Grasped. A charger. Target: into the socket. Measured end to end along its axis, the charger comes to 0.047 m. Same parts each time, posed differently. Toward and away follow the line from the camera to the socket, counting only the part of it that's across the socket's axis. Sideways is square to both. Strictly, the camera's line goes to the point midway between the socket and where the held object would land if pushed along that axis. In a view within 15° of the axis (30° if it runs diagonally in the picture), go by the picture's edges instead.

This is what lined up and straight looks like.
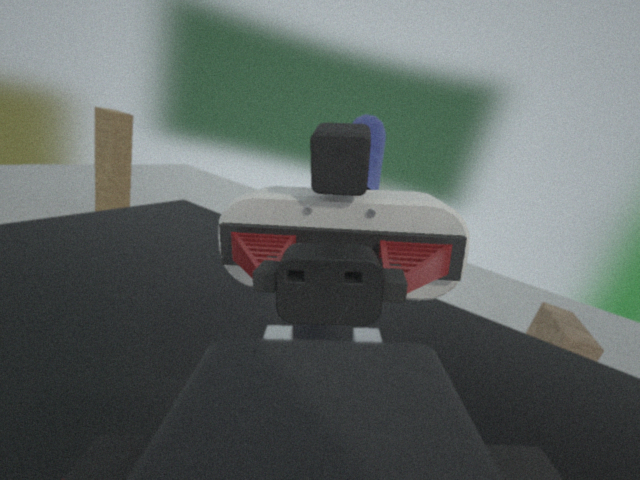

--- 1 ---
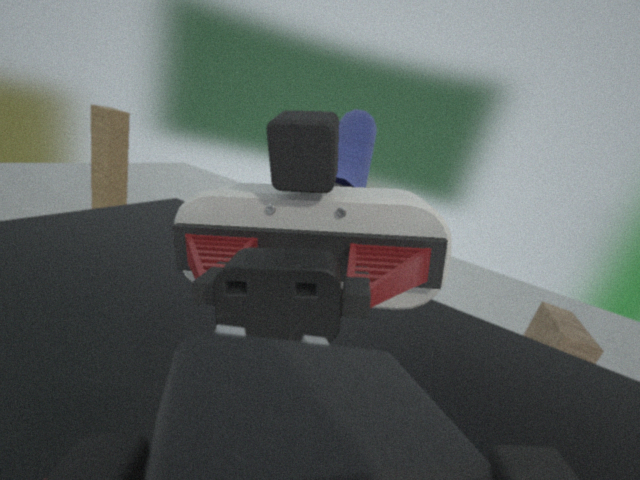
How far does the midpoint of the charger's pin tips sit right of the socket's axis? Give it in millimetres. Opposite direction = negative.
4.9
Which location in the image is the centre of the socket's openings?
(270, 289)
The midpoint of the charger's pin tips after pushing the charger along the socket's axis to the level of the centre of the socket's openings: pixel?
(284, 298)

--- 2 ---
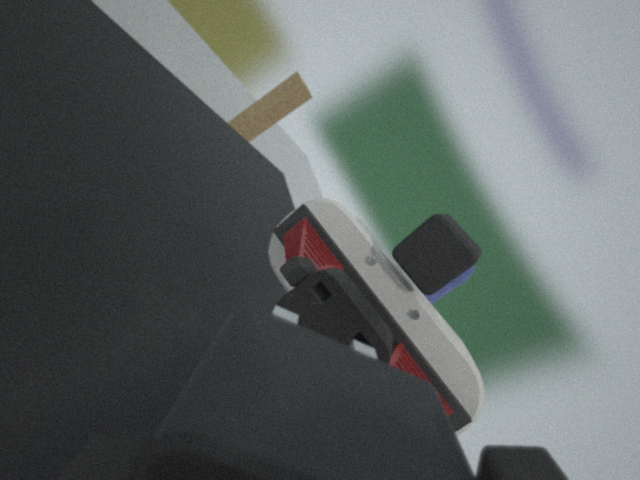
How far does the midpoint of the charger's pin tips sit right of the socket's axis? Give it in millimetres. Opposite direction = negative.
0.9
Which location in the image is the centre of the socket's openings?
(340, 316)
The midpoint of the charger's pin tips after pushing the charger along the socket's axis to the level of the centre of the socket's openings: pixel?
(343, 311)

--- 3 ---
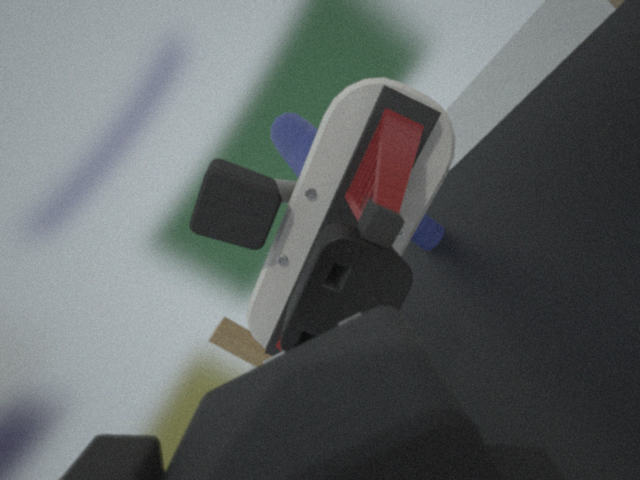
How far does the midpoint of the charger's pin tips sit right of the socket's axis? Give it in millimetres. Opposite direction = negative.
-1.4
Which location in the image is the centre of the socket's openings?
(320, 311)
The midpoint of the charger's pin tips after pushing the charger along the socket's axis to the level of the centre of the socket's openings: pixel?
(315, 329)

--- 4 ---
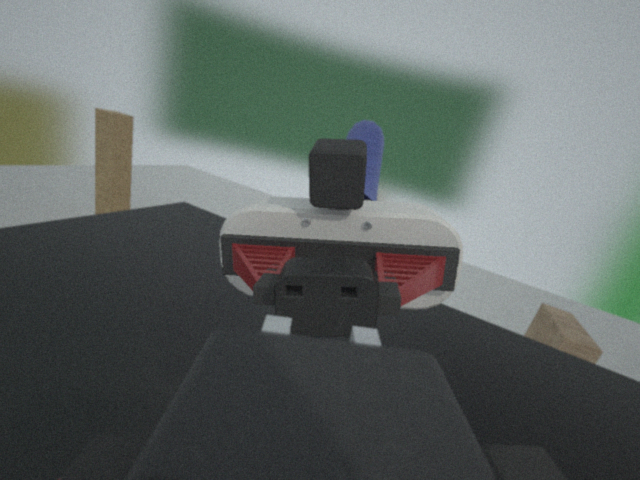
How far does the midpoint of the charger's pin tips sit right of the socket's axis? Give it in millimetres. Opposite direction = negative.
0.4
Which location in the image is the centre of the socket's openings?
(321, 292)
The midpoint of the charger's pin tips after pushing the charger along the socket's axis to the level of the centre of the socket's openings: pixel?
(323, 270)

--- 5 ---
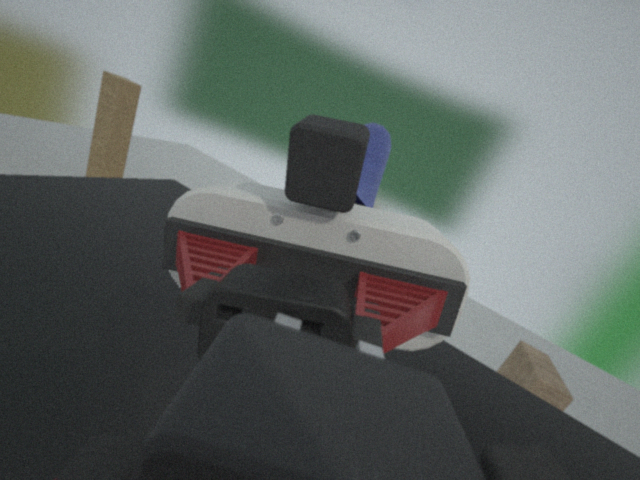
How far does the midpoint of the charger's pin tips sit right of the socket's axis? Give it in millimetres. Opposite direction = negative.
15.9
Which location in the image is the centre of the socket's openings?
(269, 321)
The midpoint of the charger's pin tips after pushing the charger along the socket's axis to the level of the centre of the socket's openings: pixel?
(328, 331)
